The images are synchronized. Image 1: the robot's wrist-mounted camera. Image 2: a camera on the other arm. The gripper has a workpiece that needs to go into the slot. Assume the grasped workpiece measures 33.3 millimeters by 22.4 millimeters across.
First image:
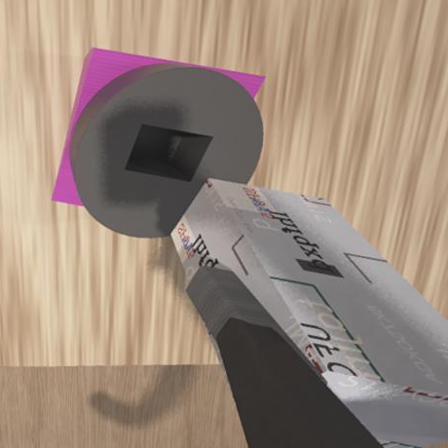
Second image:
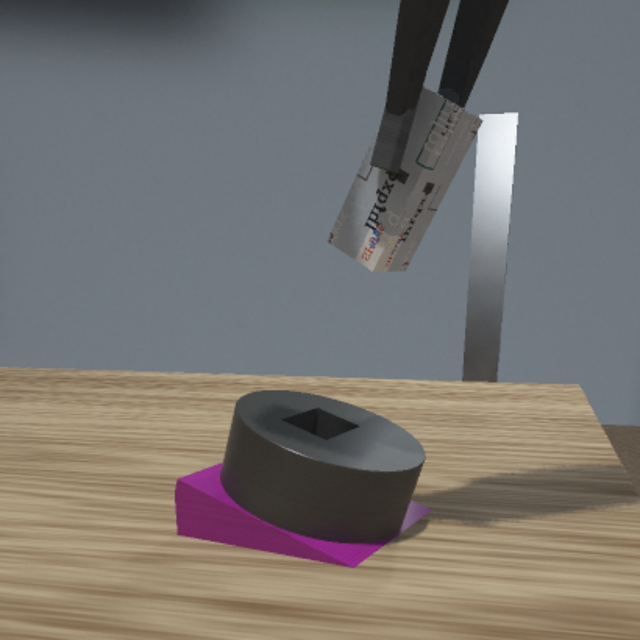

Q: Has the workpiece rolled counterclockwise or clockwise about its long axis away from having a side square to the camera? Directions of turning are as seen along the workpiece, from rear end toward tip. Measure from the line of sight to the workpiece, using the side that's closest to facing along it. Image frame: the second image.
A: Clockwise
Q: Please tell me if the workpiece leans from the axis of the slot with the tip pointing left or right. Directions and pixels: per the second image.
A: Left
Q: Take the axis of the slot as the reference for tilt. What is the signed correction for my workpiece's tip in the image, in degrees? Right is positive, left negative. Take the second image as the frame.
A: 11°
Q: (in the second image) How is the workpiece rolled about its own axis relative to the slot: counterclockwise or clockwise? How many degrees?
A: 0°
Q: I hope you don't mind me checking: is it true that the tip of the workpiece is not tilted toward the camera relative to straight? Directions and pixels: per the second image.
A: Yes
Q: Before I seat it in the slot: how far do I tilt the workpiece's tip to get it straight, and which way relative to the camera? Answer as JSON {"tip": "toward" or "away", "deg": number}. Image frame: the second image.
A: {"tip": "toward", "deg": 5}
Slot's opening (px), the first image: [167, 153]
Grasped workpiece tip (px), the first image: [241, 217]
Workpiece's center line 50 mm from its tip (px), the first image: [337, 365]
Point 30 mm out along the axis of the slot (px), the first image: [190, 174]
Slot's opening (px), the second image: [321, 423]
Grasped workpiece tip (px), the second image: [367, 256]
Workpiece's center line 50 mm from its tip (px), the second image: [430, 127]
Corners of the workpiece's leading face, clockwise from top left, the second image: [326, 241], [362, 243], [405, 271], [372, 271]
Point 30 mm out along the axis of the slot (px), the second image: [339, 357]
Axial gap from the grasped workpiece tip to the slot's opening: 0.0714 m
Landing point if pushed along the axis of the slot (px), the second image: [321, 423]
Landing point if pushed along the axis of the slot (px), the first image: [167, 153]
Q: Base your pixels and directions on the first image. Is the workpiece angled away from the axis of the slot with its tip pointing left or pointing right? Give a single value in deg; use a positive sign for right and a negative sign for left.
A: 1
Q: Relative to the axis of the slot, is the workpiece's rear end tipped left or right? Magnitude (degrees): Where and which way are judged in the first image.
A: Left, 1°
